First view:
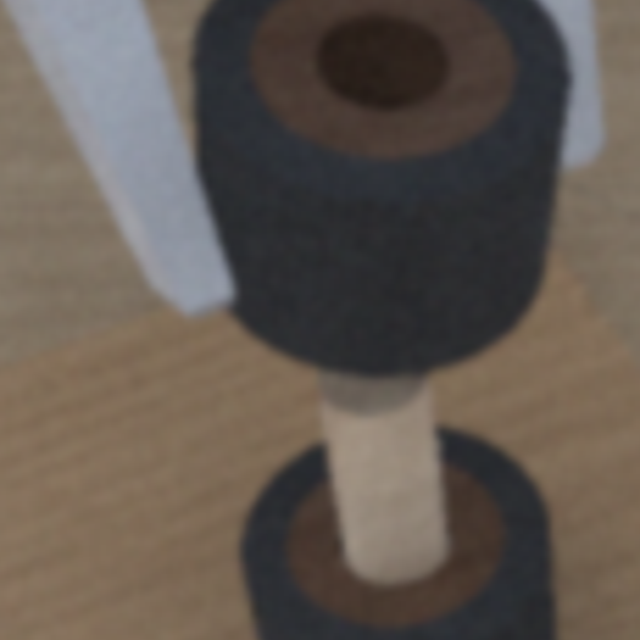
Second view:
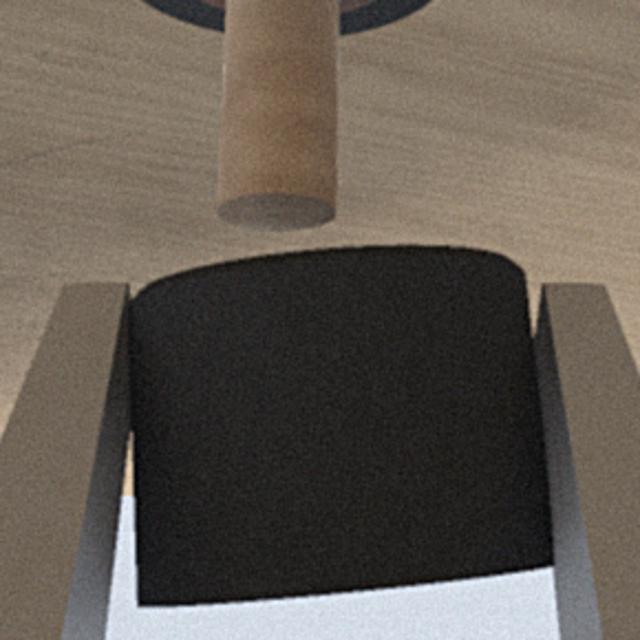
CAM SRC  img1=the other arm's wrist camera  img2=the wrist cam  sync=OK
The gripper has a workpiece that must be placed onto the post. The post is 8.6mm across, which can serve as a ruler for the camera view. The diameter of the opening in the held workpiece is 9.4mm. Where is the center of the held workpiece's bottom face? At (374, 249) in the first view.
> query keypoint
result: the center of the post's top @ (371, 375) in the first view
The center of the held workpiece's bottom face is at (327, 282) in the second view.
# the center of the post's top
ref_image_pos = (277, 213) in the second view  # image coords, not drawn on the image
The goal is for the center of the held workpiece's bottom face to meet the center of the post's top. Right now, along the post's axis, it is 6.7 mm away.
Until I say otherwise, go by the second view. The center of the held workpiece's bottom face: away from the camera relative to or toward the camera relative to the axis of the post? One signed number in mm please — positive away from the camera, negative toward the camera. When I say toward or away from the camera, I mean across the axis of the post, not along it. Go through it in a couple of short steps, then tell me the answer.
The second view: leading end at (327, 282), post at (277, 213)
The first view: leading end at (374, 249), post at (371, 375)
Let g be the gap along the axis, d the offset away from the second view's camera, and s the offset to the right in the second view
s ≈ 3.6 mm
In the second view it looks 4.5 mm out along the axis: 0.95 g + 0.32 d - 0.01 s = 4.5
In the first view it looks 9.3 mm out along the axis: 0.69 g - 0.69 d + 0.23 s = 9.3
Solving: g = 6.7 mm, d = -5.6 mm
=> -5.6
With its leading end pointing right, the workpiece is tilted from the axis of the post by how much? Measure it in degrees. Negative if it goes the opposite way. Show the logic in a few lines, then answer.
Leading end at (327, 282)
10 mm back along its center line: (339, 436)
If it were straight, that would be at (326, 434)
The difference has a component of 13.5 px right
At about 15.65 px/mm, that's 13.5 / 15.65 = 0.9 mm
Its rear end leans asin(0.9 / 10) = 5° that way, so its leading end points left
=> -5
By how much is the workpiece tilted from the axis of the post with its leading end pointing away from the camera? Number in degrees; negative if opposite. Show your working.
If it were straight, the workpiece would be seen about 74° from end-on
It's seen about 81° from end-on
Its rear end leans 81 - 74 = 7° away from the camera, so its leading end points toward the camera
=> -7
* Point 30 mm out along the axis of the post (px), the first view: (326, 62)
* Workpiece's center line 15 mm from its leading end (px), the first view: (381, 104)
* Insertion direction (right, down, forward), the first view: [0.04, 0.59, 0.81]
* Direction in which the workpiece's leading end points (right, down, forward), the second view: [-0.09, -0.95, 0.30]
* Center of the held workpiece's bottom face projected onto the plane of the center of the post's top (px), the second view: (328, 186)
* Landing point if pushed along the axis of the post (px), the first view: (383, 312)
